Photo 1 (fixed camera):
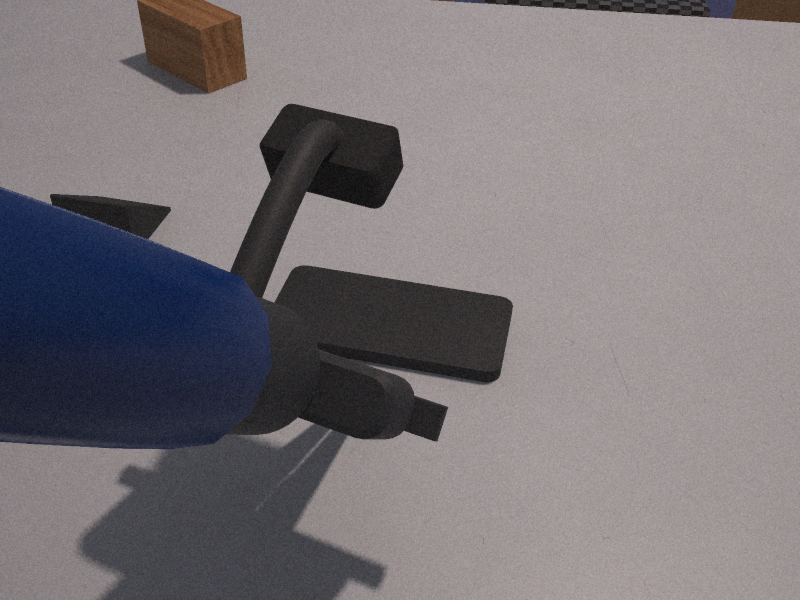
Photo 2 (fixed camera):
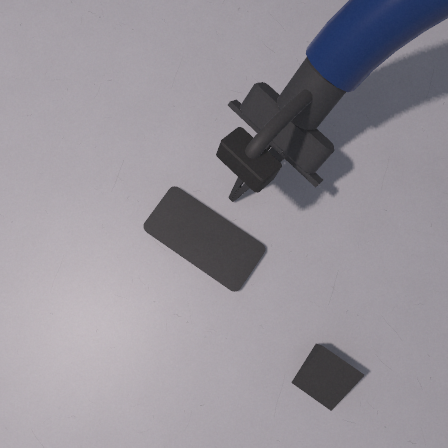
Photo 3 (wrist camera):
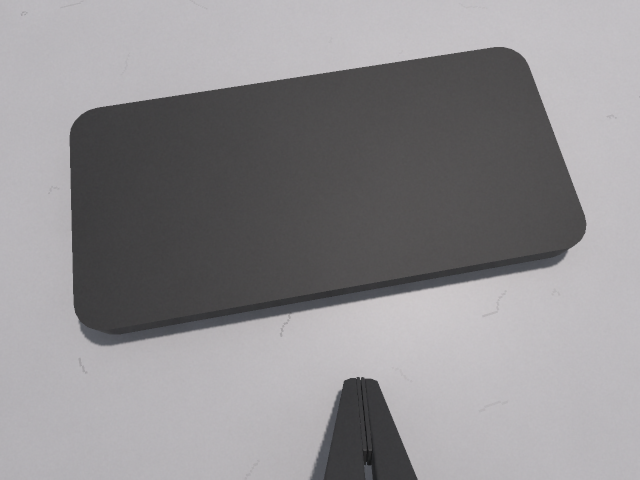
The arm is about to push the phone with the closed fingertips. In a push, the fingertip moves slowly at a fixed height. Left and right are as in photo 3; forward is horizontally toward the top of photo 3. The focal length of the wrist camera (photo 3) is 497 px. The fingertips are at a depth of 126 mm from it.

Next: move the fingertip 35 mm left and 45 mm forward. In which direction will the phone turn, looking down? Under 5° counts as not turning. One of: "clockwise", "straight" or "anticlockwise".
clockwise
